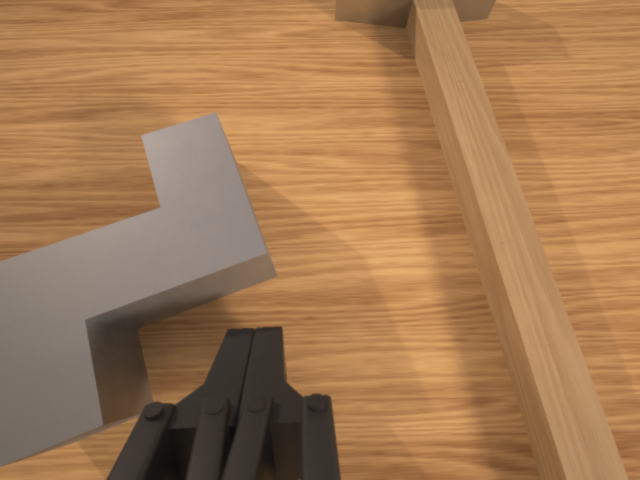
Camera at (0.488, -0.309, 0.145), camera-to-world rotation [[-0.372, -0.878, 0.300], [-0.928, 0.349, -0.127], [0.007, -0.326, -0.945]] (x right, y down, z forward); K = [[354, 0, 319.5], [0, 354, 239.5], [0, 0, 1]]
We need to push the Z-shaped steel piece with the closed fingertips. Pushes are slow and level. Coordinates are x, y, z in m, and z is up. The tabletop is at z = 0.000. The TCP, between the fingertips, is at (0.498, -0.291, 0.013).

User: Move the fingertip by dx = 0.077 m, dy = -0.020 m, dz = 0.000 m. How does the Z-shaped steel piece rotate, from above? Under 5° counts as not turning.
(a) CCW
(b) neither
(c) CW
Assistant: a
